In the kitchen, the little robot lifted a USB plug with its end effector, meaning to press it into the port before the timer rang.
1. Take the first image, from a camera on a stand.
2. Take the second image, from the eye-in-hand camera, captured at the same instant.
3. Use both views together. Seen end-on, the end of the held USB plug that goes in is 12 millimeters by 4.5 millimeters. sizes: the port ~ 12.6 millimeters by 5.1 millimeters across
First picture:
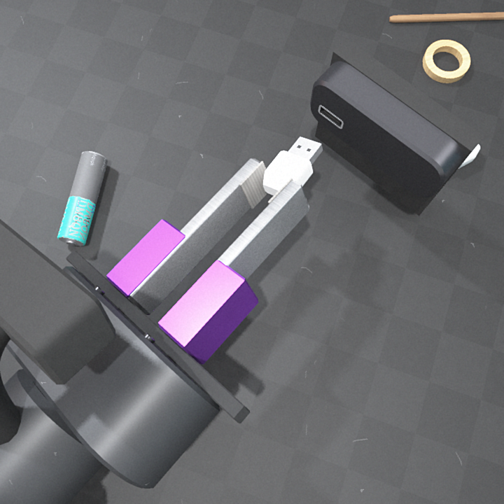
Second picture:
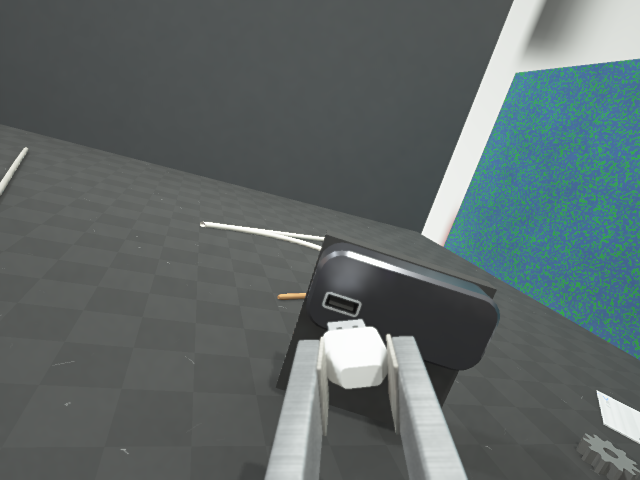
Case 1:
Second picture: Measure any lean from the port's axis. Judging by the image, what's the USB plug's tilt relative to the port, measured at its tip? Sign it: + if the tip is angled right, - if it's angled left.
-7°
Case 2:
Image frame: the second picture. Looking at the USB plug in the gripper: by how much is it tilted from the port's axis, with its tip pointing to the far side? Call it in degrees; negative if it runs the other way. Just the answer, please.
+3
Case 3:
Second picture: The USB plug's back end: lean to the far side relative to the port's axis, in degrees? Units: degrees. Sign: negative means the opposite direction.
-3
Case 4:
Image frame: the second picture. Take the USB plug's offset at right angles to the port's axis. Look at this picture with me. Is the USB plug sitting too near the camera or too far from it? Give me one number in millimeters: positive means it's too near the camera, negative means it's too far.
-1.4 mm
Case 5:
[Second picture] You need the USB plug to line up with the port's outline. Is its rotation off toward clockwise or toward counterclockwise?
It's off toward counterclockwise.
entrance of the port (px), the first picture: x=330, y=117
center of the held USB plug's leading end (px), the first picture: x=311, y=143
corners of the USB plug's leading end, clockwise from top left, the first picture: x=300, y=136, x=321, y=143, x=323, y=150, x=301, y=143
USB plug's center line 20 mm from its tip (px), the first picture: x=287, y=173
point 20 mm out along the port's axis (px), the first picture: x=303, y=146
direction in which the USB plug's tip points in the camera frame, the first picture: [0.58, -0.75, 0.32]
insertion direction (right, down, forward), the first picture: [0.66, -0.72, 0.21]
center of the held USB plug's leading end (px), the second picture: x=345, y=326
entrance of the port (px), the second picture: x=341, y=304
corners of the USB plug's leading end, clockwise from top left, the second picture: x=327, y=322, x=362, y=319, x=363, y=331, x=328, y=334
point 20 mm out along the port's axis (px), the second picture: x=341, y=328
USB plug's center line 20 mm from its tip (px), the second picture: x=354, y=355
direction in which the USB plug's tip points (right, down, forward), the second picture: [-0.06, -0.17, 0.98]
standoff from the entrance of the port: 15.9 mm
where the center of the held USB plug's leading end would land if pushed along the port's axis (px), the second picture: x=345, y=307
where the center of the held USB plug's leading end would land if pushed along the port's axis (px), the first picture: x=333, y=120
